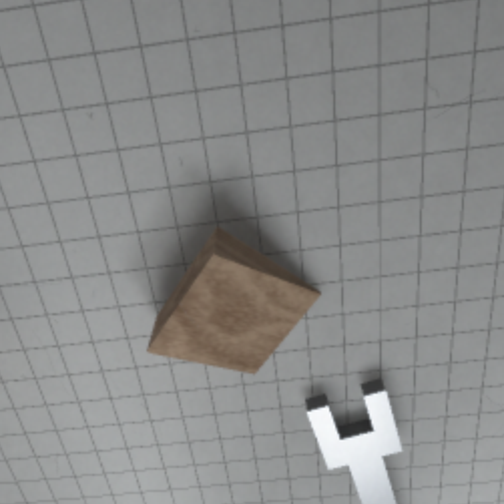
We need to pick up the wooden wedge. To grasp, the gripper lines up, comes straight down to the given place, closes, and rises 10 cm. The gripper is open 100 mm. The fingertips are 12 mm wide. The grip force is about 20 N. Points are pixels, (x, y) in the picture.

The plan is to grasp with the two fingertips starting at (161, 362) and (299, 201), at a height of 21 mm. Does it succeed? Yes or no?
Yes
